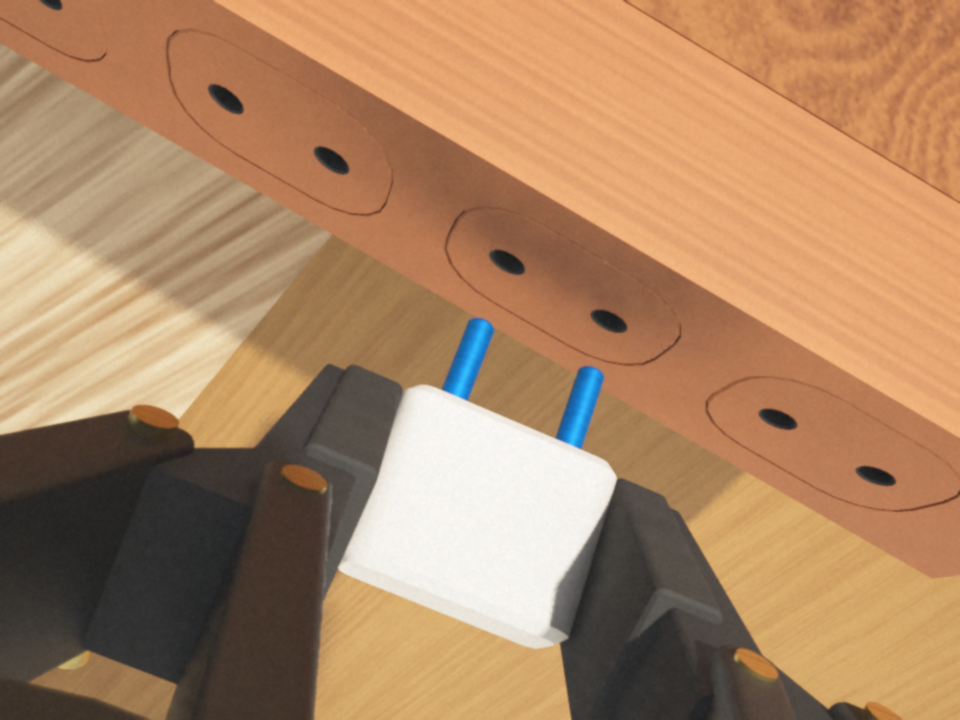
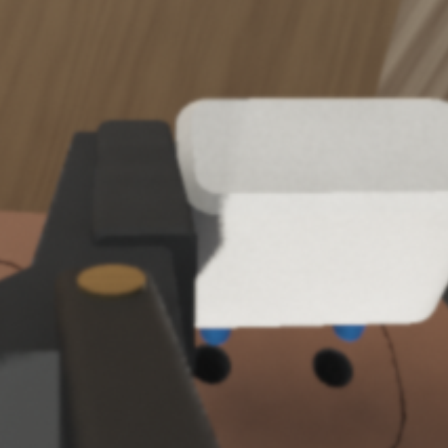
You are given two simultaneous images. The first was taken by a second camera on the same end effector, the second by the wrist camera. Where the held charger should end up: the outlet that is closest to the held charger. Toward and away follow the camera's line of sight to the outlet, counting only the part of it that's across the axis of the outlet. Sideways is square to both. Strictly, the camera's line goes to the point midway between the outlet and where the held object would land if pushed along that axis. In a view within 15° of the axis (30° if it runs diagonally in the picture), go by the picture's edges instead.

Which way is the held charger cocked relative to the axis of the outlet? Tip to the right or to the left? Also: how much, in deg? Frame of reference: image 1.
Left, 7°

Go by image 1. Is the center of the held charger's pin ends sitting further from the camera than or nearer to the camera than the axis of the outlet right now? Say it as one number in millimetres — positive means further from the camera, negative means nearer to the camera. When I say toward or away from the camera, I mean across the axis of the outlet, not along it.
+0.2

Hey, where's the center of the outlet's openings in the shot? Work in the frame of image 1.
(558, 291)

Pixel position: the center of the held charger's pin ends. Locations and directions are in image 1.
(537, 347)

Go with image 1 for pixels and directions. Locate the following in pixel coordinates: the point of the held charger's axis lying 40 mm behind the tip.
(450, 589)

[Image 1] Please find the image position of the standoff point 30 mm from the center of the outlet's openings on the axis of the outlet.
(475, 450)

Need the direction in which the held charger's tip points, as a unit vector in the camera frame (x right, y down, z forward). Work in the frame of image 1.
[0.33, -0.86, 0.39]

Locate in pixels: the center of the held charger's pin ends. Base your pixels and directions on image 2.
(281, 330)

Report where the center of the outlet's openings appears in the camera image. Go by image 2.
(272, 365)

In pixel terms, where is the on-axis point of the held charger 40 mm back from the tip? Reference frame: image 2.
(330, 158)

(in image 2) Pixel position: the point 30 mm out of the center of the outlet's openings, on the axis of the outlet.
(329, 253)

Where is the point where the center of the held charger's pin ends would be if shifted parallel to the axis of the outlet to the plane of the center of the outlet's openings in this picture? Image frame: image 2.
(264, 365)

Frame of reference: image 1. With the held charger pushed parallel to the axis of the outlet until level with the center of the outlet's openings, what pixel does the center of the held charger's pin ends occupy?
(564, 295)
